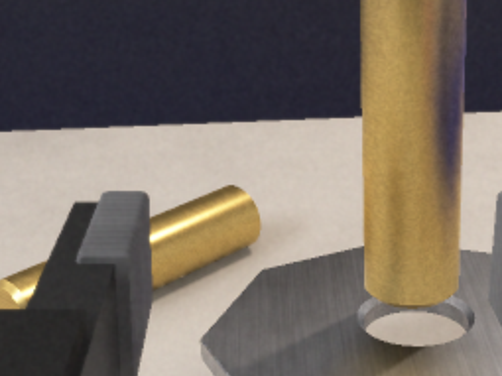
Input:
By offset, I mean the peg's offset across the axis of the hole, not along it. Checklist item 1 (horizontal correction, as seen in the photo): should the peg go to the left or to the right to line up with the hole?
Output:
Right
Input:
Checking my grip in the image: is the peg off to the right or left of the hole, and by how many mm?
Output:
Left, 1.1 mm
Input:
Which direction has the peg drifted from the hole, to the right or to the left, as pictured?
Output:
It has drifted to the left.
